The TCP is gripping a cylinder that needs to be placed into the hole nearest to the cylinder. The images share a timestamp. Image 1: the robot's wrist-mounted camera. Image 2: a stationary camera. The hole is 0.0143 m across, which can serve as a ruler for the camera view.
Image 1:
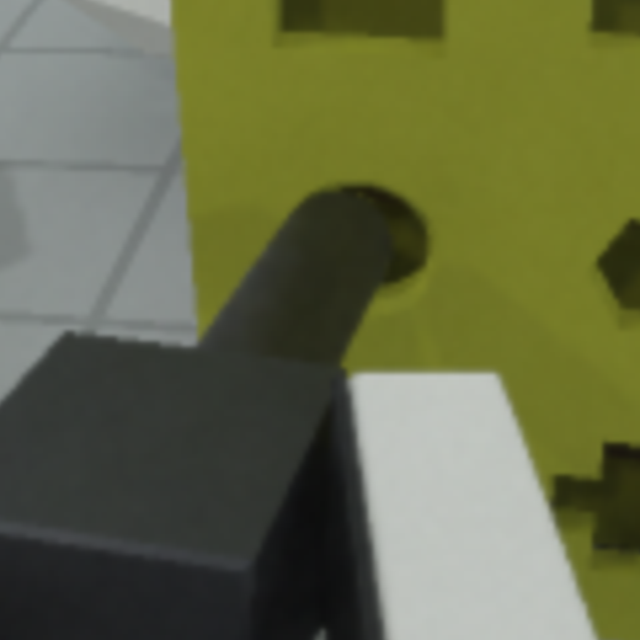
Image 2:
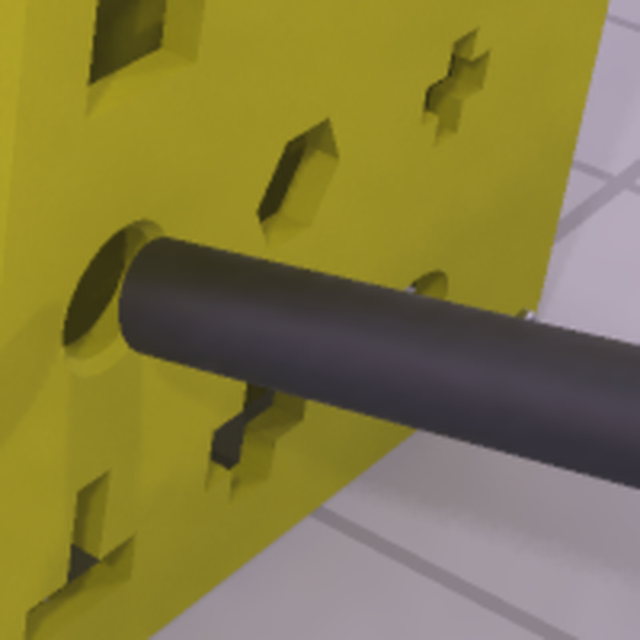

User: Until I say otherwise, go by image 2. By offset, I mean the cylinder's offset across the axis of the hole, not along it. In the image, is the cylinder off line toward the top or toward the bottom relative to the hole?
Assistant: Toward the top

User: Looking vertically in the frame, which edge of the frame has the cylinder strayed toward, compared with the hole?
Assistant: The top edge

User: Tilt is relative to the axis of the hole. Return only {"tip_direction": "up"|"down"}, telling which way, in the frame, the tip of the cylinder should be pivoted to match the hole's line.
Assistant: {"tip_direction": "up"}

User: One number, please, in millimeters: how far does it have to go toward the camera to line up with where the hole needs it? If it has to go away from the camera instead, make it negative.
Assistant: -3.6 mm

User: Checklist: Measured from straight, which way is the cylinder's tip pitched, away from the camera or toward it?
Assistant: The tip is pitched 8° away from the camera.
